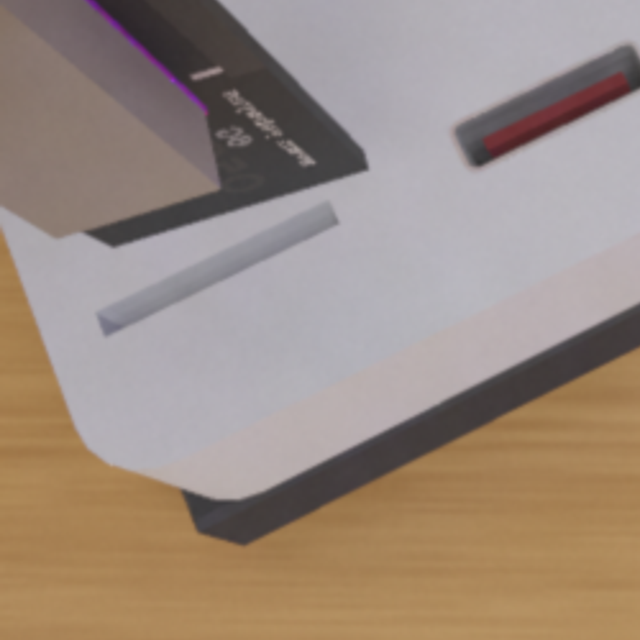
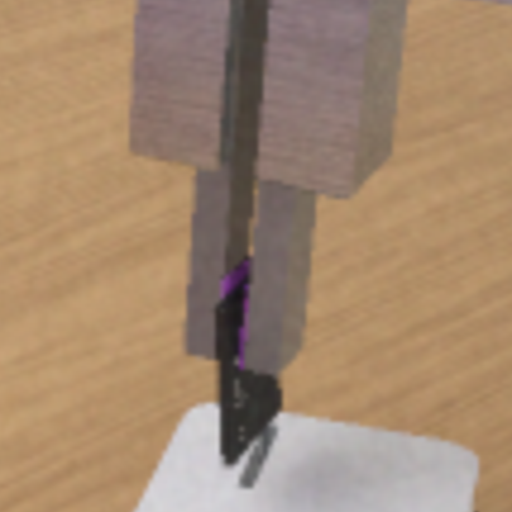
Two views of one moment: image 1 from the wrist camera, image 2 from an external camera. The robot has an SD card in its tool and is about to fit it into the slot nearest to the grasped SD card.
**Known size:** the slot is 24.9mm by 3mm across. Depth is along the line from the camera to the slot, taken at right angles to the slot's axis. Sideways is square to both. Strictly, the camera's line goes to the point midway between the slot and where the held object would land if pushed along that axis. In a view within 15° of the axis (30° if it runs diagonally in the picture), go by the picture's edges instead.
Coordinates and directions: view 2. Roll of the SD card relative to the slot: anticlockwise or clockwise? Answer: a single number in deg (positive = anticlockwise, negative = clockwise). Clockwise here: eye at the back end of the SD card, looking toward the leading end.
-10
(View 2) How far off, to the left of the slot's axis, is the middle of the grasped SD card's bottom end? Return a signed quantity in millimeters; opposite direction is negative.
1.4
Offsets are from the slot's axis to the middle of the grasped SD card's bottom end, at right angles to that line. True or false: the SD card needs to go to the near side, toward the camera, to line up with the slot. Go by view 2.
False
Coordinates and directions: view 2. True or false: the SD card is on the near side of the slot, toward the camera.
True
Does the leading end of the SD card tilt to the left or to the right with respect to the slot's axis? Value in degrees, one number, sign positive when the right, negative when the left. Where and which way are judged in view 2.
6
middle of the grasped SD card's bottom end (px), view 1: [240, 199]
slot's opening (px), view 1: [217, 267]
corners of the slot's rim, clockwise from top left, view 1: [94, 312], [328, 199], [340, 223], [104, 337]
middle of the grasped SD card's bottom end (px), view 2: [252, 438]
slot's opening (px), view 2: [258, 455]
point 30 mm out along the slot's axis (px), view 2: [271, 315]
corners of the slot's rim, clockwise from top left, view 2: [264, 423], [280, 426], [252, 489], [236, 486]
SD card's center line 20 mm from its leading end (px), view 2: [248, 341]
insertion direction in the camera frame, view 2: [0.02, 0.90, 0.44]
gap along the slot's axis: 7.7 mm
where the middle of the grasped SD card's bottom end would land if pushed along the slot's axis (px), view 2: [249, 473]
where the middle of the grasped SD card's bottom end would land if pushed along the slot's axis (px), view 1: [285, 237]
